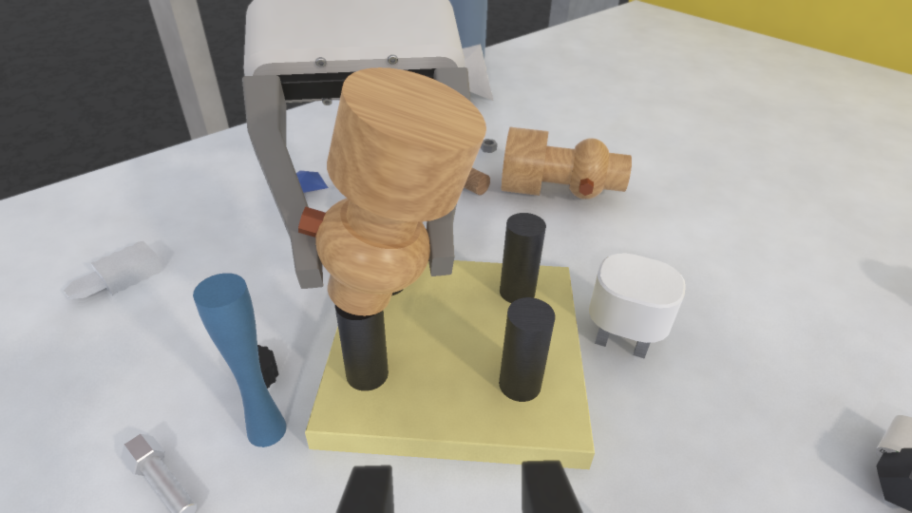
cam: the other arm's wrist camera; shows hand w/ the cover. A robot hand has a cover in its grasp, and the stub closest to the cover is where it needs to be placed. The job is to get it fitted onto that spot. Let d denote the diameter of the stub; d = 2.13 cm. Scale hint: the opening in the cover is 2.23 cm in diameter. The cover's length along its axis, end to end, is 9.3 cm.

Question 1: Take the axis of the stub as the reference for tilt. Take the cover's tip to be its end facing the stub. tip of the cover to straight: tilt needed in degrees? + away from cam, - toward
-6°
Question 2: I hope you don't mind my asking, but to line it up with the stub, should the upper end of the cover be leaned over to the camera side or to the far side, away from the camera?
Far side
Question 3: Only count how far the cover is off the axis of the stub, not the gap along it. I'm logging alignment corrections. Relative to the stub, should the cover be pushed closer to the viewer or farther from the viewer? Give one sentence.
It should be pushed farther from the viewer.
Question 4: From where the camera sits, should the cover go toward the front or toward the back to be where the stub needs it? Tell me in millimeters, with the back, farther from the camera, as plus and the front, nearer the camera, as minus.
+1.7 mm
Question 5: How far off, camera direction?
1.7 mm too close to the camera.
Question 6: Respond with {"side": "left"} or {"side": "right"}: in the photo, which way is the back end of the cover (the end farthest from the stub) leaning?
{"side": "right"}
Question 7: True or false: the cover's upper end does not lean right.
false
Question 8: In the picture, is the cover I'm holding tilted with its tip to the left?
Yes
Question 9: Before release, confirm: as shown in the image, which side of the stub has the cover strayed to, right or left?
Right
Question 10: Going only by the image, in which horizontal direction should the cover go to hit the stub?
Leftward
